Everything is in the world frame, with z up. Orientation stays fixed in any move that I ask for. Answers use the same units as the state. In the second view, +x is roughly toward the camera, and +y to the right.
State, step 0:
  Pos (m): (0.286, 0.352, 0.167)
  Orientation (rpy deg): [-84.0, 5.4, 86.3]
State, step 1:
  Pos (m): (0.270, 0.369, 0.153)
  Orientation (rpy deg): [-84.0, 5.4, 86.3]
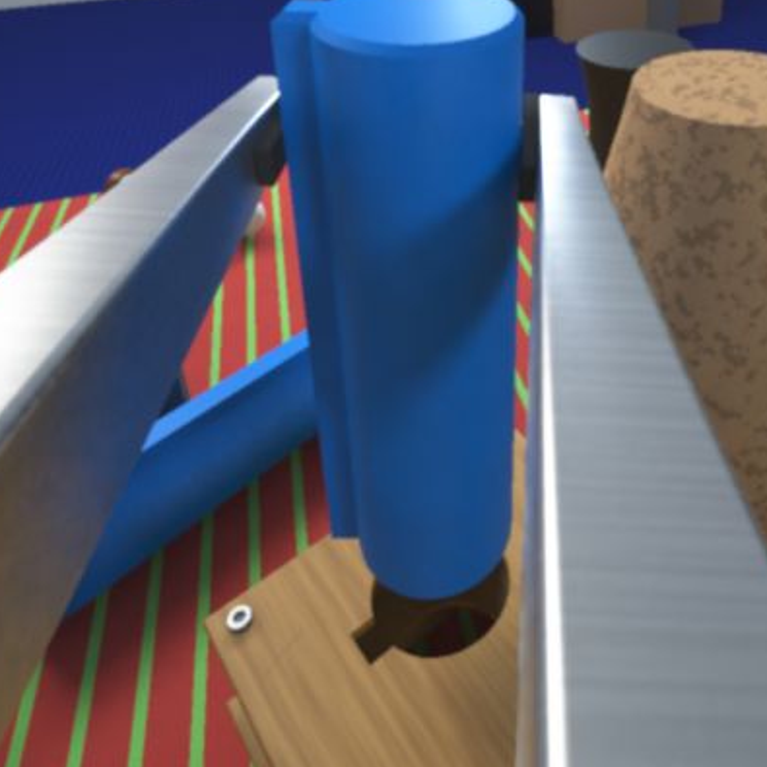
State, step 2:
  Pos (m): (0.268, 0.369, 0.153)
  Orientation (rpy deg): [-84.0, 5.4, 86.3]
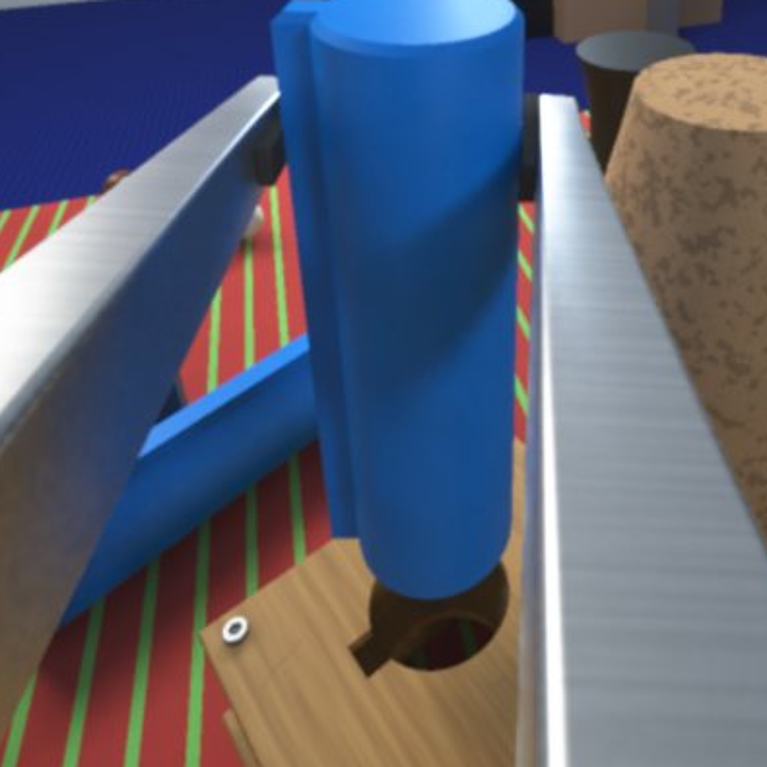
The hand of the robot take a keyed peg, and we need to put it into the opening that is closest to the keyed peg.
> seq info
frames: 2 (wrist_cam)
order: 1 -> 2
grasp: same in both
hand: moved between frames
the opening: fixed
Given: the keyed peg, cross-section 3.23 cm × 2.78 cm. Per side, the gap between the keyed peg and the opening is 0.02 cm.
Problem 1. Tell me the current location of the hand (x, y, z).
(0.268, 0.369, 0.153)

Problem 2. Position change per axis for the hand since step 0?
(-0.018, 0.017, -0.014)

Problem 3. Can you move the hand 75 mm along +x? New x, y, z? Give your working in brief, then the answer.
Now at (0.268, 0.369, 0.153)
Move by (0.075, 0.000, 0.000)
x: 0.268 + 0.075 = 0.343
y: 0.369 + 0.000 = 0.369
z: 0.153 + 0.000 = 0.153
=> (0.343, 0.369, 0.153)
